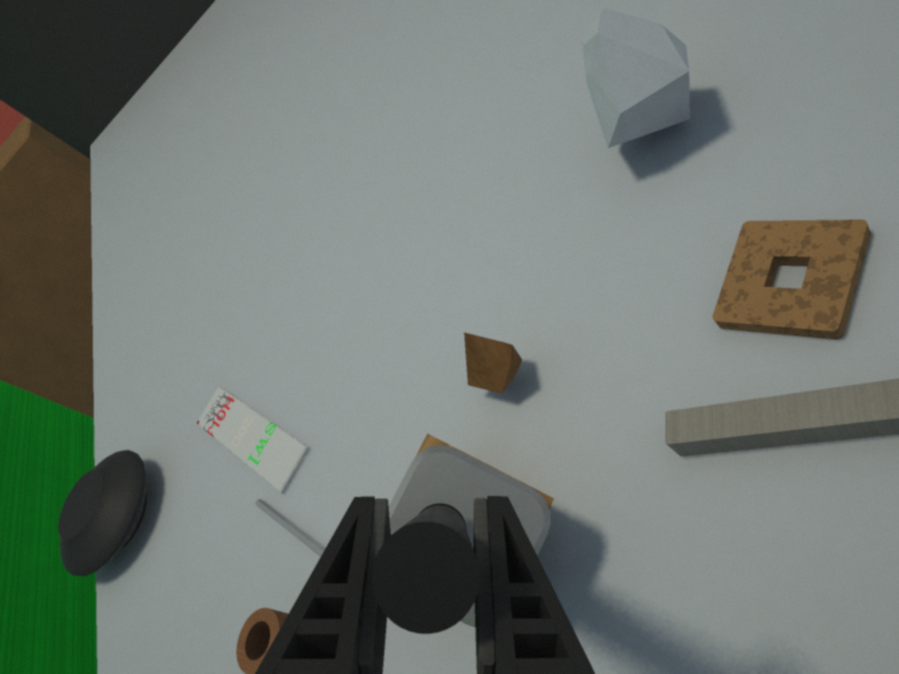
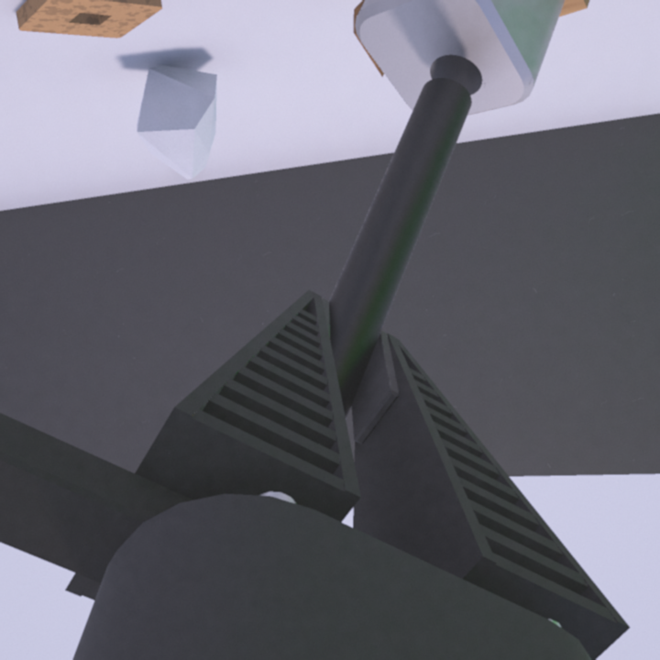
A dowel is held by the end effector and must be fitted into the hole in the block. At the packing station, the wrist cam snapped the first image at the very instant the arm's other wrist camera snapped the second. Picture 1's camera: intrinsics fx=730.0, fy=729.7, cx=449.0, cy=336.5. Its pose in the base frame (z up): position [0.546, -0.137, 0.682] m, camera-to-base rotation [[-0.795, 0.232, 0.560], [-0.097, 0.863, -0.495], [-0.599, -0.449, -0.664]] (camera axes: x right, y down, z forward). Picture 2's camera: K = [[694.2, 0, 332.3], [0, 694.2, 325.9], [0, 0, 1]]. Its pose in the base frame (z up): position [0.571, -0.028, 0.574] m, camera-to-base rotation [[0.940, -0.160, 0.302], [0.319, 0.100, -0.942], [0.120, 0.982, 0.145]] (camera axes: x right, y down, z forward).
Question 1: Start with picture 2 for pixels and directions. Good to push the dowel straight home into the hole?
Yes. It's lined up and straight, so push it straight in.
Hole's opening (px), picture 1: (439, 530)
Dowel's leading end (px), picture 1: (439, 532)
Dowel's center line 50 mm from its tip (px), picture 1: (434, 549)
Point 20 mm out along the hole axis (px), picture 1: (438, 535)
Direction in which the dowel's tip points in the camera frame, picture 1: [0.00, 0.20, 0.98]
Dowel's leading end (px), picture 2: (446, 97)
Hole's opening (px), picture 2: (455, 76)
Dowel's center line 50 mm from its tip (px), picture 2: (374, 269)
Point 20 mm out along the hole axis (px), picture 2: (429, 138)
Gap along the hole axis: 7 mm
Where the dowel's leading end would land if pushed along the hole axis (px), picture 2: (455, 76)
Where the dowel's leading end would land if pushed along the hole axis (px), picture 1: (440, 530)
